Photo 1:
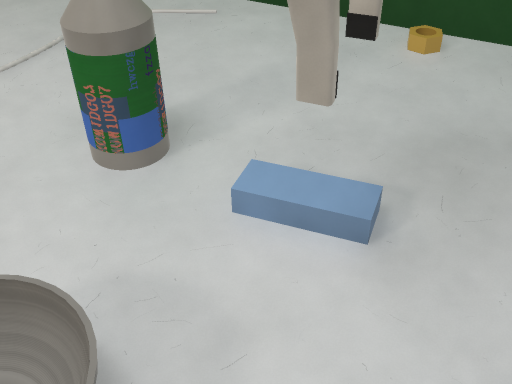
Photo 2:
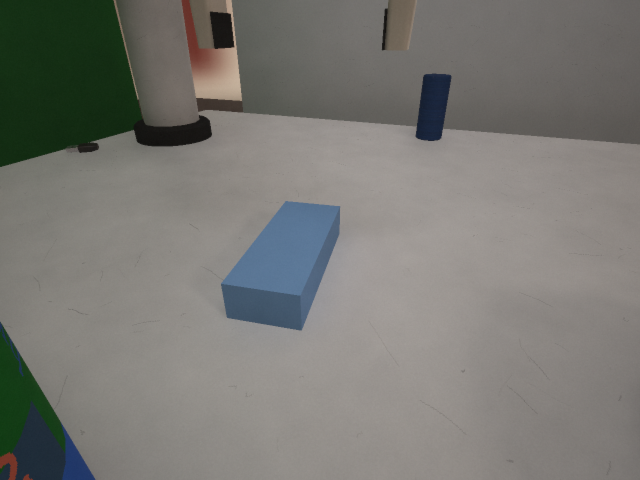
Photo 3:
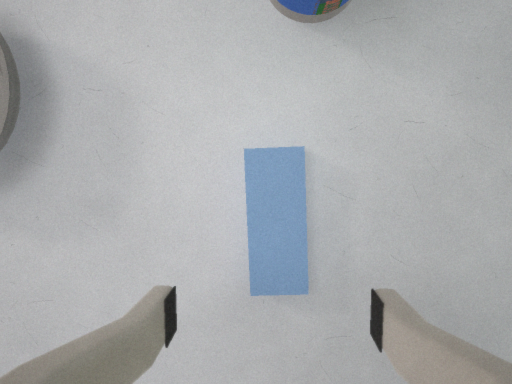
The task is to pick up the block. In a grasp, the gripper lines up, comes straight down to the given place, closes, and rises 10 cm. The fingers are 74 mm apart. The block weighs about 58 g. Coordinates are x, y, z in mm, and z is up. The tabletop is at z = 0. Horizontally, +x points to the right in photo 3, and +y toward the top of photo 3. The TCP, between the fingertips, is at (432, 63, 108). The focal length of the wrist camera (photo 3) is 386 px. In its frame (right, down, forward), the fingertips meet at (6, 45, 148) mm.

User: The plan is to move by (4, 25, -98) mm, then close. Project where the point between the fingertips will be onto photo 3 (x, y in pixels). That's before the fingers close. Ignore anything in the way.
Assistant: (279, 207)

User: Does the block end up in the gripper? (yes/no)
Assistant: yes
